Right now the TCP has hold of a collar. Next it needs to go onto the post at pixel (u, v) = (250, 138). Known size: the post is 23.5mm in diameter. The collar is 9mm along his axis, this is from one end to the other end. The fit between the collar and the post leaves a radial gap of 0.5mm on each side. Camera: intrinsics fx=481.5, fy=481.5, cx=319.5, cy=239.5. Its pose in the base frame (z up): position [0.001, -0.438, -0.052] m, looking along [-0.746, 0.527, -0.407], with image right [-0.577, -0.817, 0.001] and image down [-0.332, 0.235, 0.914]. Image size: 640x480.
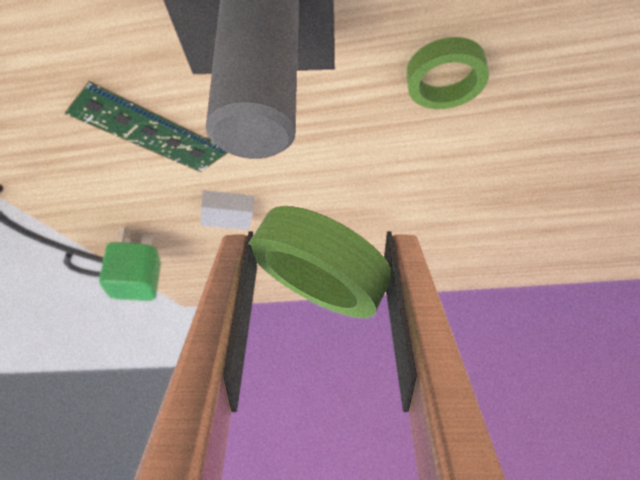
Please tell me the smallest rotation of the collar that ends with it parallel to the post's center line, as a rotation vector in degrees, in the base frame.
[22, -16, 0]

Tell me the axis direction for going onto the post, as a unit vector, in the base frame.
[0.00, 0.00, -1.00]

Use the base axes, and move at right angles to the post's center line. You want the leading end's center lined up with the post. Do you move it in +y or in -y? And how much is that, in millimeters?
+y, 14.1 mm

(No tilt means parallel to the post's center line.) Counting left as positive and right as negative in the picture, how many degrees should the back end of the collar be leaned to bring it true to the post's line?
-27°

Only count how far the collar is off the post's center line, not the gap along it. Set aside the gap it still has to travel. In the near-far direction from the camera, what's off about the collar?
It's too far from the camera.

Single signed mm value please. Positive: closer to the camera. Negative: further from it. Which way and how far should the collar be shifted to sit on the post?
2.5
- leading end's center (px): [328, 248]
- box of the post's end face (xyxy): [212, 113, 288, 159]
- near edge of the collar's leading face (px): [334, 219]
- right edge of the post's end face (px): [288, 139]
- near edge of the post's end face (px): [248, 113]
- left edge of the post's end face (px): [212, 136]
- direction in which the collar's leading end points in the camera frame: [0.46, -0.81, 0.36]
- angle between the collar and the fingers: 37°
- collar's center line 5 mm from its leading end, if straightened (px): [328, 267]
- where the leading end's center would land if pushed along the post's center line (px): [327, 146]
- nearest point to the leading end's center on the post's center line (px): [243, 241]
